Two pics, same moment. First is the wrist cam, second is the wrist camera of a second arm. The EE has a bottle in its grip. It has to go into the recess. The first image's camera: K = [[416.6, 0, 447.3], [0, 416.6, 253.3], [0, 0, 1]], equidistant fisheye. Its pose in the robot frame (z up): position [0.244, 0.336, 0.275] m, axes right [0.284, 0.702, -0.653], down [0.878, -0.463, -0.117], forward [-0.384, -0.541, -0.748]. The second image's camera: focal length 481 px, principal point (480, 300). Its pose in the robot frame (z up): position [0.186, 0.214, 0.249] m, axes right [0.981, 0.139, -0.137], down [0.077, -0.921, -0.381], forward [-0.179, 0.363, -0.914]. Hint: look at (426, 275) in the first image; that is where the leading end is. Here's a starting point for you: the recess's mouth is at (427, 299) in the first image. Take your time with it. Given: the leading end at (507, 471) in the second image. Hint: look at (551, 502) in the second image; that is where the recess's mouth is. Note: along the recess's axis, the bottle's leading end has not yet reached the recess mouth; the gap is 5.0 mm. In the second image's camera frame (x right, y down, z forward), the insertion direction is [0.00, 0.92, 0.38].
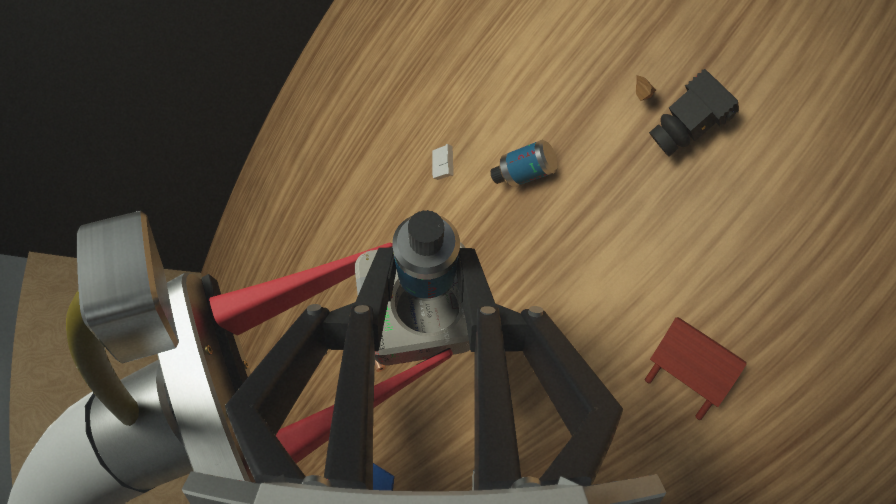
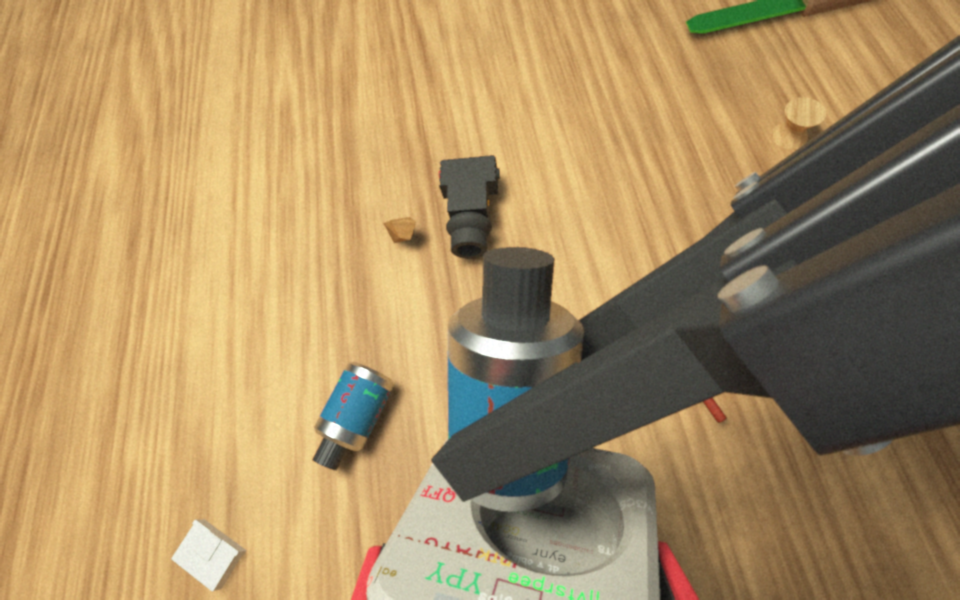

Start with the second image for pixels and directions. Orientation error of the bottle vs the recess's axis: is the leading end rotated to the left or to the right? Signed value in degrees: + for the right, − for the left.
-1

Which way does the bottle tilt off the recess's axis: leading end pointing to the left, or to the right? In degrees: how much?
Left, 1 degree

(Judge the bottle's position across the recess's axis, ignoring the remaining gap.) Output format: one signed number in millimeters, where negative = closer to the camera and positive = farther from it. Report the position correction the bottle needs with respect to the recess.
-3

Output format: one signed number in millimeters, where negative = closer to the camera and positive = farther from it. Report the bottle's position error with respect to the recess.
3

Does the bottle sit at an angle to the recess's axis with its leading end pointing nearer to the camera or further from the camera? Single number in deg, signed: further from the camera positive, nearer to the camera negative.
0

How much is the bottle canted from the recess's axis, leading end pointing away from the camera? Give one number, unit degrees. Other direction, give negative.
0

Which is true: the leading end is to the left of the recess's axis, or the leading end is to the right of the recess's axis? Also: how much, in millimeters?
Left, 10 mm
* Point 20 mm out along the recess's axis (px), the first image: (427, 285)
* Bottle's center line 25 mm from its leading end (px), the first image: (426, 254)
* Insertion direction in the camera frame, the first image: [-0.04, 0.41, 0.91]
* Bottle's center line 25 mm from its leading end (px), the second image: (512, 376)
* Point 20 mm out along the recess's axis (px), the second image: (556, 428)
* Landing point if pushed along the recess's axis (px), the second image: (506, 488)
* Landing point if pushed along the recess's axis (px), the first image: (426, 279)
